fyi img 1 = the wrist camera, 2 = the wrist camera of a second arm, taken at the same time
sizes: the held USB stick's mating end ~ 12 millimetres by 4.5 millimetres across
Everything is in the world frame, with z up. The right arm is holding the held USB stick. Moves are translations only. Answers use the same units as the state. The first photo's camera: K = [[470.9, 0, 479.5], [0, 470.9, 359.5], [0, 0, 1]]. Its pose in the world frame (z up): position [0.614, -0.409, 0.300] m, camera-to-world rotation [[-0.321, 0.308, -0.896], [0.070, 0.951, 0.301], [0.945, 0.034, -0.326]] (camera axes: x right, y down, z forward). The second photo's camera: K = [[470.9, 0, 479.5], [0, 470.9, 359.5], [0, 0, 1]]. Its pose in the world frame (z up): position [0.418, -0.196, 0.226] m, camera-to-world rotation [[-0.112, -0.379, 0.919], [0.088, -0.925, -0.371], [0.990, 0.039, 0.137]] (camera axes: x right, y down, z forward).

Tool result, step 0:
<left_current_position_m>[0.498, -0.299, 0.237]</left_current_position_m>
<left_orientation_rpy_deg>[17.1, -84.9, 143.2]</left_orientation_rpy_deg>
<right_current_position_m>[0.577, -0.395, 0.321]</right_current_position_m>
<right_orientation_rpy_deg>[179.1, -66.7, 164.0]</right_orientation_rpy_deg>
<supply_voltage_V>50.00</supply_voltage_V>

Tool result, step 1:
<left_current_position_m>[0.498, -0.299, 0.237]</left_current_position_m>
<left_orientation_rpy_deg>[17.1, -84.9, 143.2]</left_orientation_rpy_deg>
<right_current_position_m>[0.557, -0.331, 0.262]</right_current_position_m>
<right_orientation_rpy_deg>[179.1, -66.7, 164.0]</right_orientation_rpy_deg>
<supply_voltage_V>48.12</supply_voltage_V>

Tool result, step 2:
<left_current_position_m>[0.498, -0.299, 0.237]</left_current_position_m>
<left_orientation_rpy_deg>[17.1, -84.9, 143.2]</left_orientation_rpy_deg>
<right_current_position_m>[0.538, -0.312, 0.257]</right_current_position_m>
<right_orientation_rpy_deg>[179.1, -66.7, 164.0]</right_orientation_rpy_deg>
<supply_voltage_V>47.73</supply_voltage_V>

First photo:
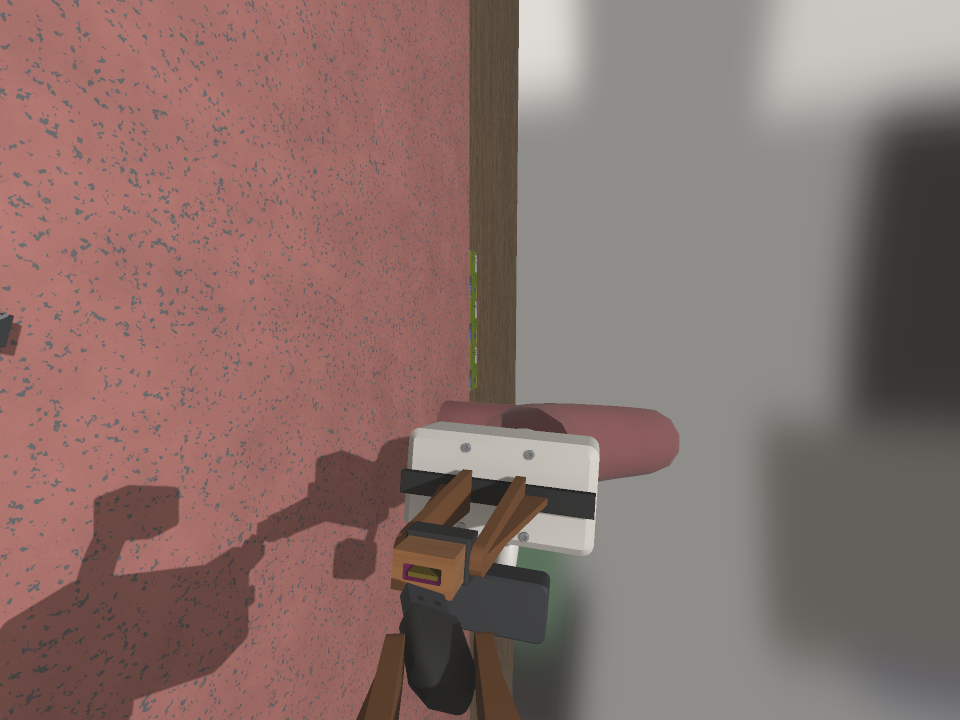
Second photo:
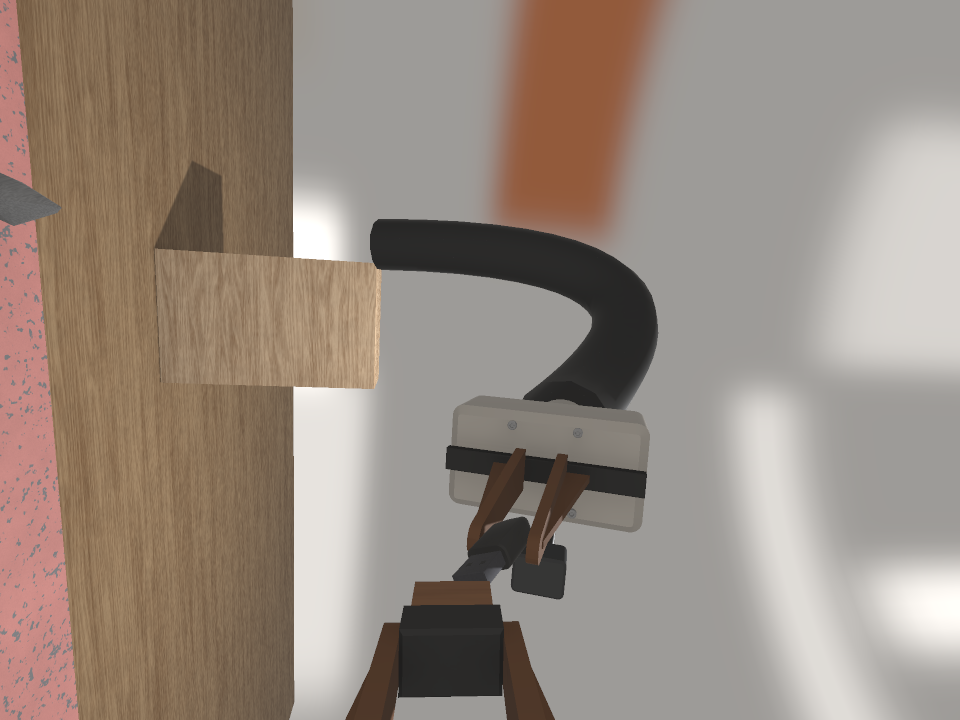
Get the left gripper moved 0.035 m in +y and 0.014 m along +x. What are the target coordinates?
[0.512, -0.264, 0.237]
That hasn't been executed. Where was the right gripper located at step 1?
[0.557, -0.331, 0.262]
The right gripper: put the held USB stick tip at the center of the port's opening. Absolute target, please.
[0.527, -0.308, 0.251]
